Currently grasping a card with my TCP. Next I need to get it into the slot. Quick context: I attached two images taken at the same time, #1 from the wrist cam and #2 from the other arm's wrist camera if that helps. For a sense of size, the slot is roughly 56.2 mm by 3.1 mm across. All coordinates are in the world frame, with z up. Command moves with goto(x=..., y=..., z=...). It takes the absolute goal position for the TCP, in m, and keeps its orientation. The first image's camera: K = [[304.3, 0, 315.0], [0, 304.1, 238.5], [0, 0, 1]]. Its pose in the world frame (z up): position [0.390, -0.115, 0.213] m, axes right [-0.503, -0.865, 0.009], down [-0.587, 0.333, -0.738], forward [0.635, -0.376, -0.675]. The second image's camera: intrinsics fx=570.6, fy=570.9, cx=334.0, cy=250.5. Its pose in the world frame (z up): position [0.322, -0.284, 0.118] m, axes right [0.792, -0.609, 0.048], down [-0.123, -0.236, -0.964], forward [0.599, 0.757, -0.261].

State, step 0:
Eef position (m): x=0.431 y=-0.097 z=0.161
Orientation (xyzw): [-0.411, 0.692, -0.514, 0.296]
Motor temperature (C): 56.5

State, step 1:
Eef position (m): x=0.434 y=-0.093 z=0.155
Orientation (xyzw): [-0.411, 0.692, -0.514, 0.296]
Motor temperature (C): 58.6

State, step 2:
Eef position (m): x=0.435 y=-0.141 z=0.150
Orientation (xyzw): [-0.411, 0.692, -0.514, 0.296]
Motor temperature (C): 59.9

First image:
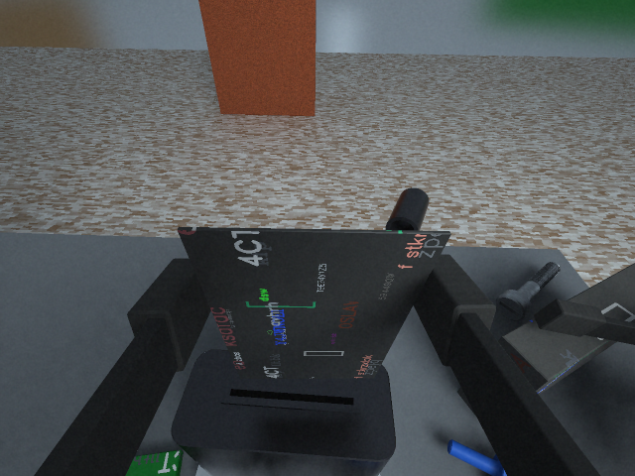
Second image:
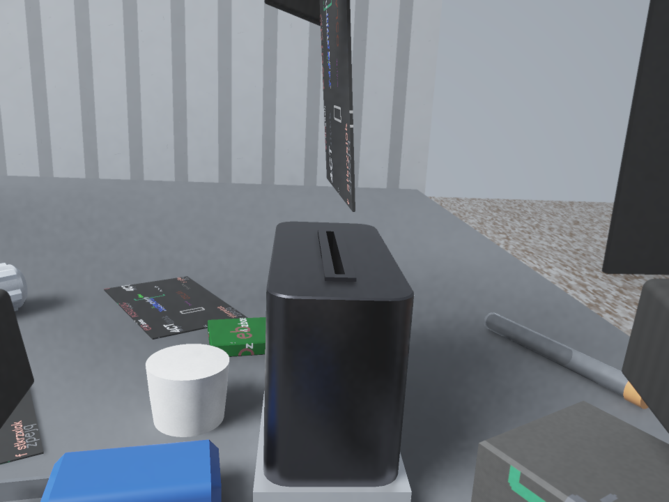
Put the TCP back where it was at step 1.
goto(x=0.434, y=-0.093, z=0.155)
